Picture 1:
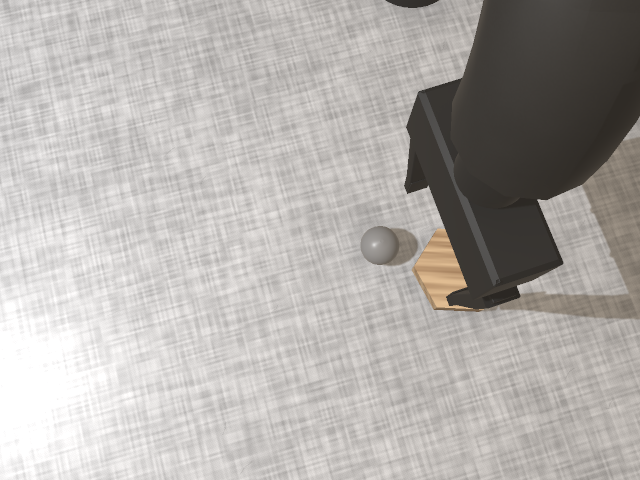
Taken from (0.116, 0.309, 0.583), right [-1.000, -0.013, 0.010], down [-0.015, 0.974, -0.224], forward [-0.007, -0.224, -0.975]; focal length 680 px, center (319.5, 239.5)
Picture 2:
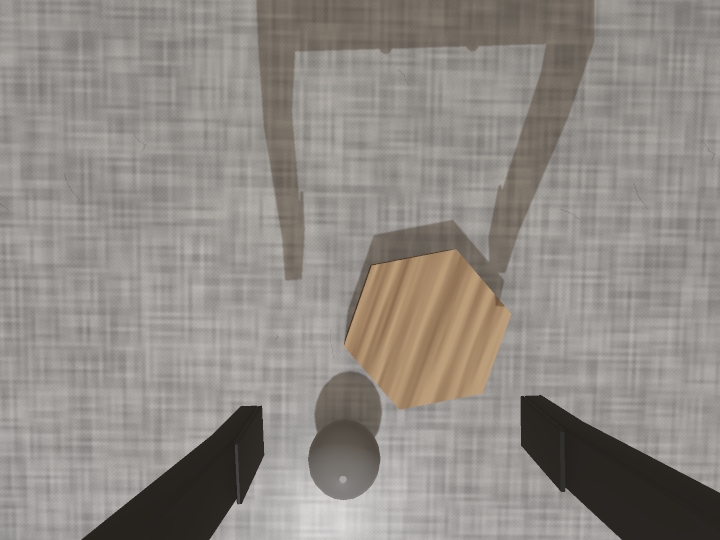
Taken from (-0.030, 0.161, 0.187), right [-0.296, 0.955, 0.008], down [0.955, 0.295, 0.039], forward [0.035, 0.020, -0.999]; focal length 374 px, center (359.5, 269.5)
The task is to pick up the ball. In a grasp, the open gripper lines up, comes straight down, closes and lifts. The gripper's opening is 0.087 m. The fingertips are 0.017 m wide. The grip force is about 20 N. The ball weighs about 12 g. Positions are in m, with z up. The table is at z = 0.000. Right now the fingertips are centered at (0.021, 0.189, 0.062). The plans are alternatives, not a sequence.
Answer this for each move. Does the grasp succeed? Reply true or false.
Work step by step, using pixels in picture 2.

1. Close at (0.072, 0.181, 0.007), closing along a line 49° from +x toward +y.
Open fingertips: (286, 392) and (381, 539)
Their height above the table: 0.007 m
Way in: clear.
The fingers overlap it by 0.026 m from their tips.
Width at the pads: 0.033 m
Once gripped, the pads press on it head-on.
Weight: about 12 g
Center of mass: (344, 457), 0.009 m horizontally from the middle of where it's gripped
The pads can hold that.
Answer: true

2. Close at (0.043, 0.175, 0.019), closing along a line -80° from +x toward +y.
Open fingertips: (244, 406) and (434, 429)
Their height above the table: 0.019 m
Way in: clear.
The fingers overlap it by 0.010 m from their tips.
They meet a corner or a slope.
That's too steep for friction to hold.
Answer: false

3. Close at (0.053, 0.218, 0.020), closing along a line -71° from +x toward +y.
Open fingertips: (327, 471) and (518, 464)
Their height above the table: 0.020 m
Way in: a finger hits the ball at (324, 476).
Answer: false

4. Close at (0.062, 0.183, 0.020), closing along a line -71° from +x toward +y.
Open fingertips: (248, 465) and (438, 458)
Their height above the table: 0.020 m
Way in: clear.
The fingers overlap it by 0.014 m from their tips.
Width at the pads: 0.031 m
Once gripped, the pads press on it about 10° from head-on.
Weight: about 12 g
Center of mass: (344, 457), 0.000 m horizontally from the middle of where it's gripped
The pads can hold that.
Answer: true
